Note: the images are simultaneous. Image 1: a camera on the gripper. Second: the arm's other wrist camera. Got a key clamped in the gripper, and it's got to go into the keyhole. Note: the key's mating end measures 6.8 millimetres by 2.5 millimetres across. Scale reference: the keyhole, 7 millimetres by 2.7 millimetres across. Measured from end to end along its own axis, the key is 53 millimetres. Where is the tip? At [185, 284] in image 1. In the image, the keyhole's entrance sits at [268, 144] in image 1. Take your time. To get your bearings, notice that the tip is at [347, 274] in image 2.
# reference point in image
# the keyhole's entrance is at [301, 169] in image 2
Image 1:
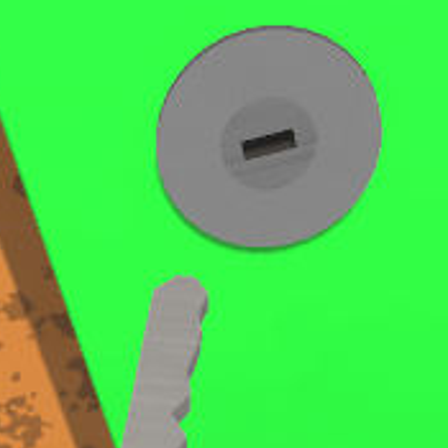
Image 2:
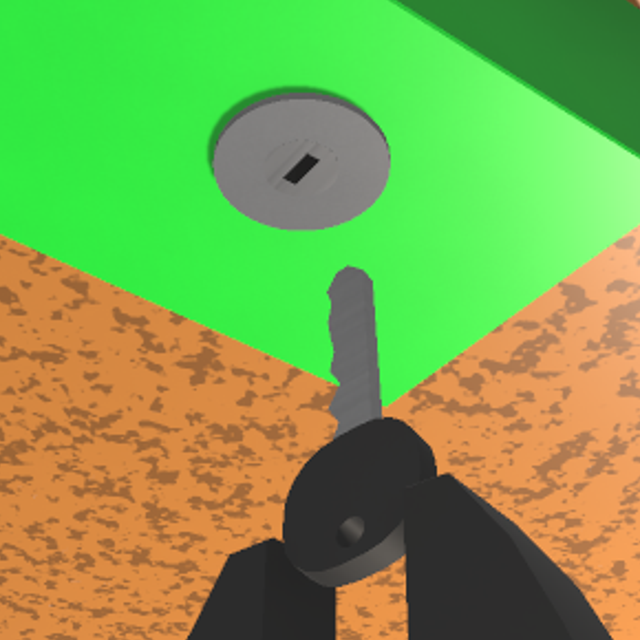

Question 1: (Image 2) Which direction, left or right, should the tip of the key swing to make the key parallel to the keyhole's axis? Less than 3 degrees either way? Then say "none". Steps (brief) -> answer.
Tip at [347, 274]
50 mm back along its center line: [359, 543]
If it were straight, that would be at [350, 588]
The difference has a component of 7.2 px right
At about 8.7 px/mm, that's 7.2 / 8.7 = 0.8 mm
Its back end leans asin(0.8 / 50) = 1° that way, so its tip points left
Answer: none
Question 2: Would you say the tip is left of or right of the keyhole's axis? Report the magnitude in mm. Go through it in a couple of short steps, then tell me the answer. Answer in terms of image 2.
Tip at [347, 274], keyhole at [301, 169]
Gap along the axis ≈ 32.6 mm
Pushed straight in, it lands at [346, 124]
Its miss has a component of 44.8 px right
Scale that way ≈ 6.05 px/mm
Offset = 44.8 / 6.05 = 7.4 mm
Answer: 7.4 mm right
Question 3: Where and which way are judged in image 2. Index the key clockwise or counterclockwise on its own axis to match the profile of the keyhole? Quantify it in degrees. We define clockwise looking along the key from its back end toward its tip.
15 degrees counterclockwise
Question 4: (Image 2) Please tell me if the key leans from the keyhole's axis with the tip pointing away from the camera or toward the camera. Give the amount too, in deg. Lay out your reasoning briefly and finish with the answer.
Tip at [347, 274]
50 mm back along its center line: [359, 543]
If it were straight, that would be at [350, 588]
The difference has a component of 37.7 px toward the camera
At about 4.04 px/mm, that's 37.7 / 4.04 = 9.3 mm
Its back end leans asin(9.3 / 50) = 11° that way, so its tip points away from the camera
Answer: 11 degrees away
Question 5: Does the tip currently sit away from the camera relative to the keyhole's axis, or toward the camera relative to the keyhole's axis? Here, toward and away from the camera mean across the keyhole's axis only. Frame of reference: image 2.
toward
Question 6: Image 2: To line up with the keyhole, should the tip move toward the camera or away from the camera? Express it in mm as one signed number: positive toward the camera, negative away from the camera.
-9.7
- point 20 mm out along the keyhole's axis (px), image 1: [280, 212]
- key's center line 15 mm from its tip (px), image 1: [170, 367]
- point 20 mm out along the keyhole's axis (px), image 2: [298, 255]
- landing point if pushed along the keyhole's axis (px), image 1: [179, 165]
